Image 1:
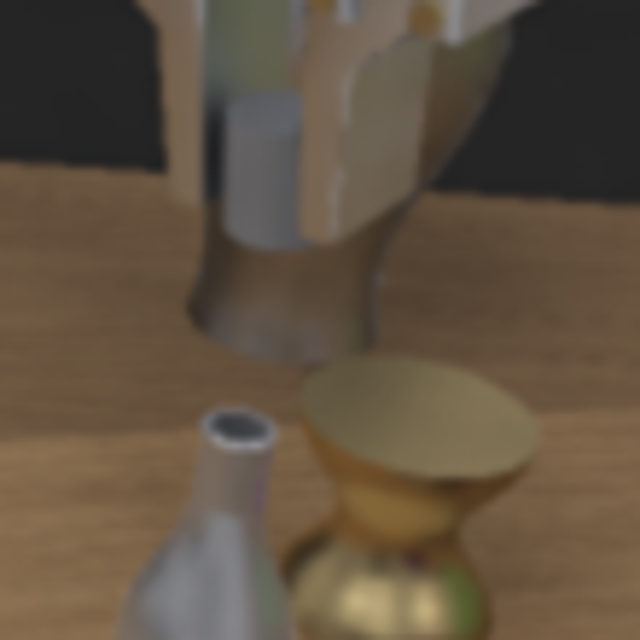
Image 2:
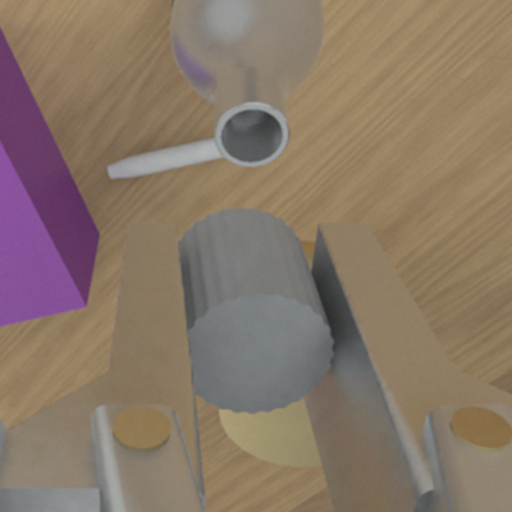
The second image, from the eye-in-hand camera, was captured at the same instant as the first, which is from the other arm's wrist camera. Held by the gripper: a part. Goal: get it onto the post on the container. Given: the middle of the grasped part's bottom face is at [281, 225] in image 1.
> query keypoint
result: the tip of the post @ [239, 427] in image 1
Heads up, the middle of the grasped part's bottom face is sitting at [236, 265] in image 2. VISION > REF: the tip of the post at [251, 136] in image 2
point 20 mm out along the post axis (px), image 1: [259, 312]
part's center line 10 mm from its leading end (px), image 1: [283, 161]
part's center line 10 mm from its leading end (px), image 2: [247, 313]
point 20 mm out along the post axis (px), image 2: [255, 209]
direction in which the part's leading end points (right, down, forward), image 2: [0.00, -0.55, 0.84]
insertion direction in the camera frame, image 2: [0.10, -0.62, 0.78]
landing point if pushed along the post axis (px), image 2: [233, 118]
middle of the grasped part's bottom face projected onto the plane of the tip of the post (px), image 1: [245, 441]

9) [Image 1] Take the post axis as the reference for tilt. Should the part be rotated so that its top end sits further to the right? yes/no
yes

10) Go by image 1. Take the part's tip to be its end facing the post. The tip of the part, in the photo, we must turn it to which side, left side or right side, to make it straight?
left

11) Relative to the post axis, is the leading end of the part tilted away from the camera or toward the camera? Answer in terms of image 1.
away

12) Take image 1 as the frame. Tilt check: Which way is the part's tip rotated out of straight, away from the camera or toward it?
The tip is rotated 2° away from the camera.

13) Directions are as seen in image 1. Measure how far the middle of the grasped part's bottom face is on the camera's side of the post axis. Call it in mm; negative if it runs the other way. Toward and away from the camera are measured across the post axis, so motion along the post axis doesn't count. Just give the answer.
4.2

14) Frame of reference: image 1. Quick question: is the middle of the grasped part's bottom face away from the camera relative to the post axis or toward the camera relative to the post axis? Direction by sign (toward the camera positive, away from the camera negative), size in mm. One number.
4.2

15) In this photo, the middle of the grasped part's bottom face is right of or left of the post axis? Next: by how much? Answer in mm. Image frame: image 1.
right, 1.2 mm

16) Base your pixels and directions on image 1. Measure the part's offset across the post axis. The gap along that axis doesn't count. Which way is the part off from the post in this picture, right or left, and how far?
Right, 1.2 mm
